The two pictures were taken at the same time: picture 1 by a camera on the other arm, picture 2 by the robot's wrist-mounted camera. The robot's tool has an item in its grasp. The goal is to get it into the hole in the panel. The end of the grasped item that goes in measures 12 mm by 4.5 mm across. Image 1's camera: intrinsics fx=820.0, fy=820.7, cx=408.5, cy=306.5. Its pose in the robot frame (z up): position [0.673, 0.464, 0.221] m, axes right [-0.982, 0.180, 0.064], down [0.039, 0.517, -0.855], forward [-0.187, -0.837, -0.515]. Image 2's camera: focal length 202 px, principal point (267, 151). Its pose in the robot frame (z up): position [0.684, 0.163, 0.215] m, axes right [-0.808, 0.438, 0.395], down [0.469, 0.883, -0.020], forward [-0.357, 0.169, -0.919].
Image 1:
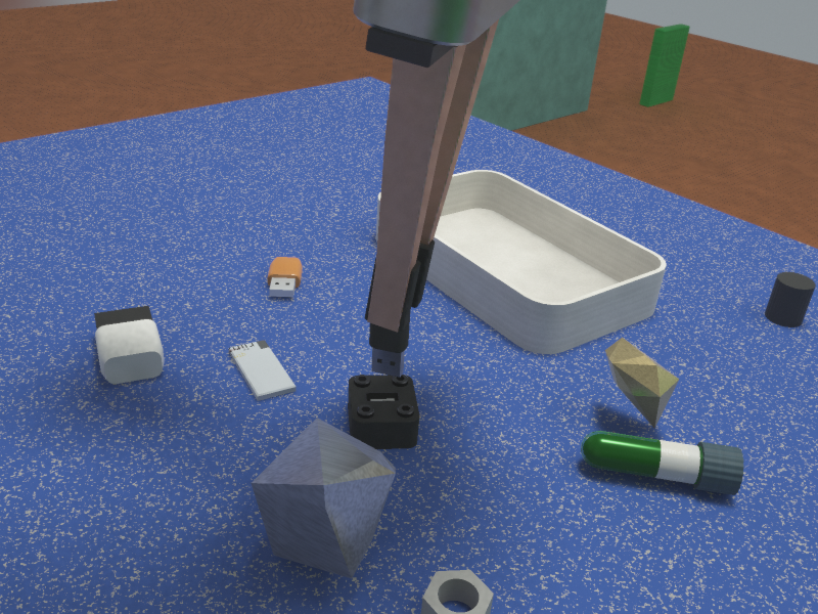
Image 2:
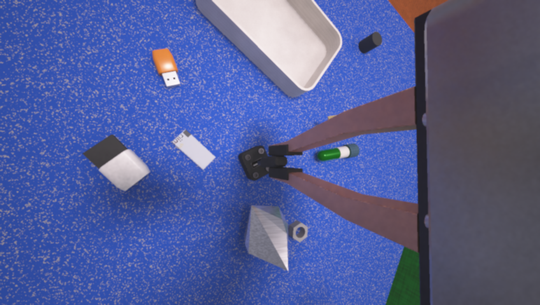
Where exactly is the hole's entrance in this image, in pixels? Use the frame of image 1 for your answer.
(382, 396)
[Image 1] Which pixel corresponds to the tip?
(387, 371)
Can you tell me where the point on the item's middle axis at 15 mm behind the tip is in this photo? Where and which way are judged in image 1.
(389, 338)
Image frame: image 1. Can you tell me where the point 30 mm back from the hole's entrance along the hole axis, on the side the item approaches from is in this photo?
(386, 334)
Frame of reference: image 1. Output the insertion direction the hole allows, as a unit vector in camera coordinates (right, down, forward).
[-0.06, 0.85, 0.51]
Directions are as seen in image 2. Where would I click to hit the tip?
(263, 162)
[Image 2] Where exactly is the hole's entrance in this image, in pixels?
(257, 162)
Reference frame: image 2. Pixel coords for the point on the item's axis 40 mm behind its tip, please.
(280, 161)
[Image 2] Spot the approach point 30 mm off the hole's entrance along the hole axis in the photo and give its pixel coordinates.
(269, 164)
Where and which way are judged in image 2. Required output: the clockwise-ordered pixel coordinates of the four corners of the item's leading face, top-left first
(257, 160), (268, 160), (268, 164), (257, 165)
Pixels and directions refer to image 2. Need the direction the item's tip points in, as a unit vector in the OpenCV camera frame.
[-0.36, 0.09, 0.93]
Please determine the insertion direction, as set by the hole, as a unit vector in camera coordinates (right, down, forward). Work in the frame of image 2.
[-0.39, 0.02, 0.92]
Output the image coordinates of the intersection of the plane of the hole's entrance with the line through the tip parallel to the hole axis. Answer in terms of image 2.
(258, 162)
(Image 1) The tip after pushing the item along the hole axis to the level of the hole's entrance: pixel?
(385, 396)
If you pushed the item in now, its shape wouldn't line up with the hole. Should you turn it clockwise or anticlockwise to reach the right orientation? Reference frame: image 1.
Turn it anticlockwise.
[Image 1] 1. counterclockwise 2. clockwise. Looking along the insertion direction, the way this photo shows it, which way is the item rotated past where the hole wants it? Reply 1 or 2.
2
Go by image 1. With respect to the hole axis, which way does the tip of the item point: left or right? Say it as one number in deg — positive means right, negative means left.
0.6
